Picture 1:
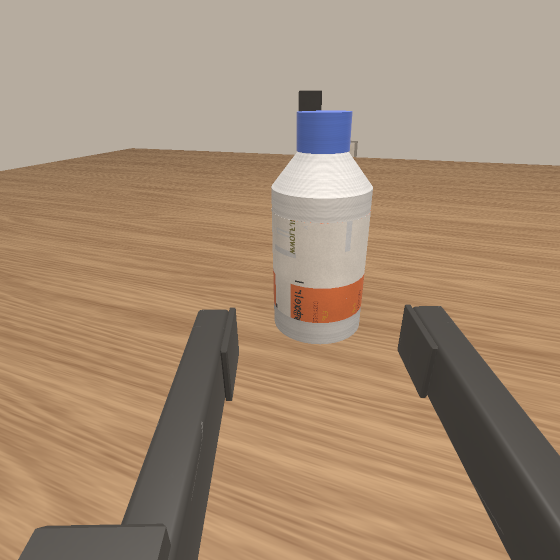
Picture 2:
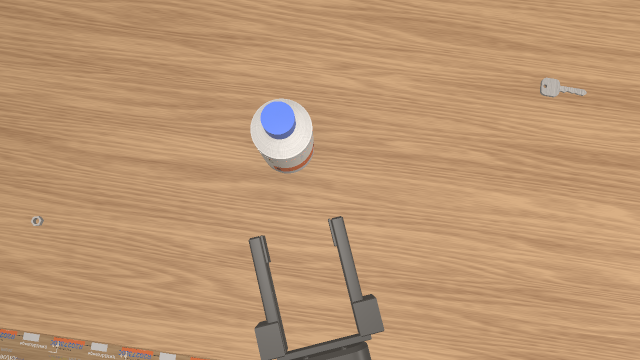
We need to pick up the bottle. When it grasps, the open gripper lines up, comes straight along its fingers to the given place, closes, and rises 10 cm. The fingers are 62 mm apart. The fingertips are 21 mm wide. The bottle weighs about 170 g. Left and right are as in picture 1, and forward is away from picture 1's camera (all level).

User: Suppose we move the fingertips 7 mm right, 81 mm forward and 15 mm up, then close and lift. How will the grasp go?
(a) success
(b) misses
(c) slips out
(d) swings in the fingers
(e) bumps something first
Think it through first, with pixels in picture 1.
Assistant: Open fingertips: (263, 225) and (373, 223)
Their height above the table: 66 mm
Way in: clear.
The fingers overlap it by 22 mm from their tips.
Width at the pads: 53 mm
Once gripped, the pads press on it about 15° from head-on.
Weight: about 170 g
Center of mass: (319, 245)
The pads can hold that.
Answer: a

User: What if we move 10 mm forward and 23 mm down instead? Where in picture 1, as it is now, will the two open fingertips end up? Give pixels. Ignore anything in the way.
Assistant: (243, 361) and (386, 359)

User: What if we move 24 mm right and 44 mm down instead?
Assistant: (298, 413) and (440, 411)
